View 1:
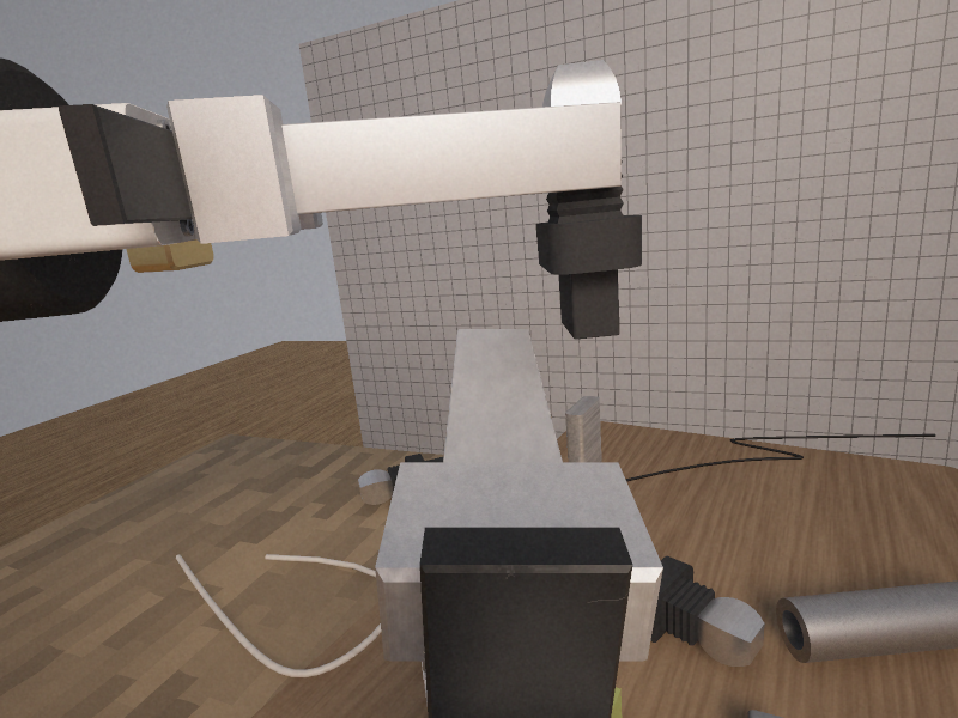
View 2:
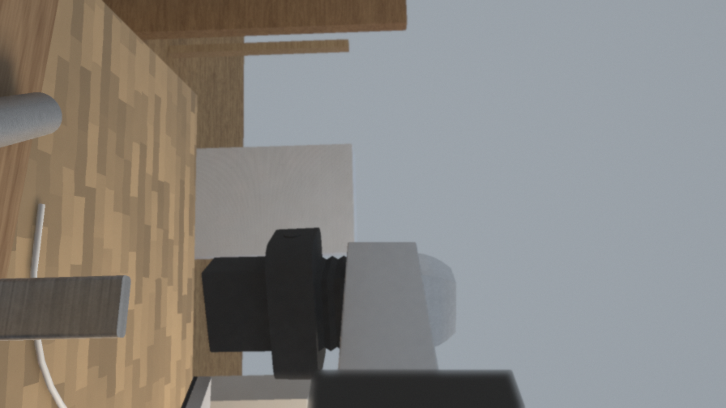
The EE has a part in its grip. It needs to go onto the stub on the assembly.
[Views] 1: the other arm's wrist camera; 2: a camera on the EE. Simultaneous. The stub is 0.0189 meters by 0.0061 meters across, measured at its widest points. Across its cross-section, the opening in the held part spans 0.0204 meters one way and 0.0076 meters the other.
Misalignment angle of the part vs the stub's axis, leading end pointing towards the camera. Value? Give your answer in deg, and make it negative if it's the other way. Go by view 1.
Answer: 0

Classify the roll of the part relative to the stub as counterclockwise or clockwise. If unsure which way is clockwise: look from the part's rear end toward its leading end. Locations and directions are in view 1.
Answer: counterclockwise

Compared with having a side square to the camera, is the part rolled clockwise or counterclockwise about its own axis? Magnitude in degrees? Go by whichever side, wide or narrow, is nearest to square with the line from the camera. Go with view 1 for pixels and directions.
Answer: counterclockwise, 10 degrees

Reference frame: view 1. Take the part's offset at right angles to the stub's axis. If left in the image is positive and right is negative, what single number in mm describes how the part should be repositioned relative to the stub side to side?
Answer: +3.0 mm

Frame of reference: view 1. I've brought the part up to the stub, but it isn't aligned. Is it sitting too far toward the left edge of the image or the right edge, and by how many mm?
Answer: The right edge, 3.0 mm

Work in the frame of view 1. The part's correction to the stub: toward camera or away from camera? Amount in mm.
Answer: Away from camera, 0.9 mm.

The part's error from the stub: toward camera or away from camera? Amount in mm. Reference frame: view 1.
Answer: Toward camera, 0.9 mm.

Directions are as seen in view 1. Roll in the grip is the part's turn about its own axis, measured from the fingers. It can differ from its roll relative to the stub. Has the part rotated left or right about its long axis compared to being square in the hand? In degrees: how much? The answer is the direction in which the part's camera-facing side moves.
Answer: left, 9 degrees
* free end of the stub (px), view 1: [582, 405]
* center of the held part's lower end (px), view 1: [588, 328]
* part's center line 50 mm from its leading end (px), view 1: [580, 165]
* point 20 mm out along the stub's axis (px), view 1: [580, 348]
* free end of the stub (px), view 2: [123, 306]
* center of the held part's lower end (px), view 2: [212, 304]
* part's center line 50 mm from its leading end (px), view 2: [370, 301]
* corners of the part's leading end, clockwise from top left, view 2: [214, 256], [222, 332], [209, 353], [200, 272]
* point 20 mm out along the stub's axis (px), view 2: [187, 304]
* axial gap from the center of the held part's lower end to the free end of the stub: 26.6 mm
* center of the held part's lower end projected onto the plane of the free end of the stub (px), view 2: [128, 306]
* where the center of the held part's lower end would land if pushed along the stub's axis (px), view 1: [591, 405]

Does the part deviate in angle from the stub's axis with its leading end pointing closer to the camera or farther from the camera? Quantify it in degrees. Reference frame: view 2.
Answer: 0 degrees
